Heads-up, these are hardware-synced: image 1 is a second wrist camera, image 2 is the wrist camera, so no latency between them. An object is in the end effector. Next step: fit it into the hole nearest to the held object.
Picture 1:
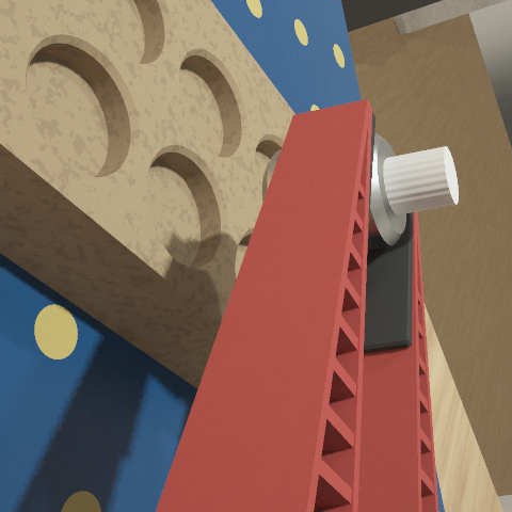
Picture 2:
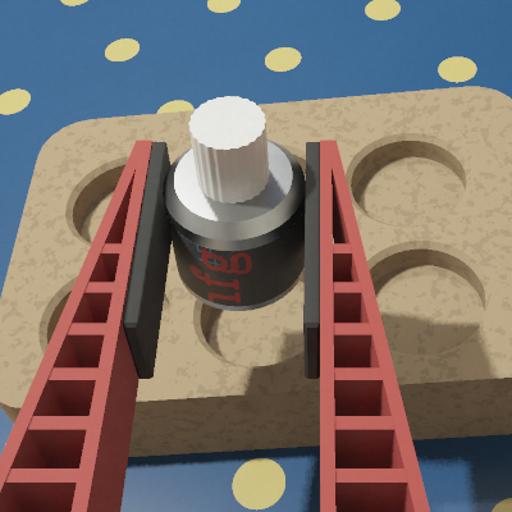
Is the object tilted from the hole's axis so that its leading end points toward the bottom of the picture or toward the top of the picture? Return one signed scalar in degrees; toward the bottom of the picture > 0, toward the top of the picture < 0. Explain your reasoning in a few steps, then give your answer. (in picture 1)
Leading end at (283, 207)
30 mm back along its center line: (425, 180)
If it were straight, that would be at (419, 169)
The difference has a component of 11.9 px toward the bottom of the picture
At about 5.17 px/mm, that's 11.9 / 5.17 = 2.3 mm
Its back end leans asin(2.3 / 30) = 4° that way, so its leading end points toward the top of the picture
So: -4
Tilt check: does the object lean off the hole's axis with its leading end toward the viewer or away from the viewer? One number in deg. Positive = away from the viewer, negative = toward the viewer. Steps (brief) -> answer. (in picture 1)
Leading end at (283, 207)
30 mm back along its center line: (425, 180)
If it were straight, that would be at (419, 169)
The difference has a component of 3.1 px away from the viewer
At about 1.46 px/mm, that's 3.1 / 1.46 = 2.1 mm
Its back end leans asin(2.1 / 30) = 4° that way, so its leading end points toward the viewer
So: -4
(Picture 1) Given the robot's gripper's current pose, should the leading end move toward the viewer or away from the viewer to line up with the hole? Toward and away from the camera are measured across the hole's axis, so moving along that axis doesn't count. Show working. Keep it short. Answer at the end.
Picture 1: leading end at (283, 207), hole at (190, 208)
Picture 2: leading end at (242, 263), hole at (261, 307)
Let g be the gap along the axis, d the offset away from picture 1's camera, and s the offset downward in picture 1
s ≈ 5.0 mm
In picture 1 it looks 17.3 mm out along the axis: 0.83 g + 0.55 d - 0.01 s = 17.3
In picture 2 it looks -1.2 mm across the axis (right is positive): 0.86 d + 0.51 s = -1.2
Solving: g = 23.8 mm, d = -4.4 mm
So: Away
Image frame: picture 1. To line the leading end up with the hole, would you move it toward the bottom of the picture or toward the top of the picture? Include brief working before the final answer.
Leading end at (283, 207), hole at (190, 208)
Gap along the axis ≈ 23.6 mm
Pushed straight in, it lands at (185, 233)
Its miss has a component of 23.4 px toward the bottom of the picture
Scale that way ≈ 4.67 px/mm
Offset = 23.4 / 4.67 = 5.0 mm
So: Up
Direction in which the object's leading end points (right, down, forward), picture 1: [-0.96, 0.18, 0.21]
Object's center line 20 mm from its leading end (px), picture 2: (234, 189)
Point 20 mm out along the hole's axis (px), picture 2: (245, 247)
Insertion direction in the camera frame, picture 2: [0.10, 0.65, 0.75]
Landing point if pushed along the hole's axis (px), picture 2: (262, 335)
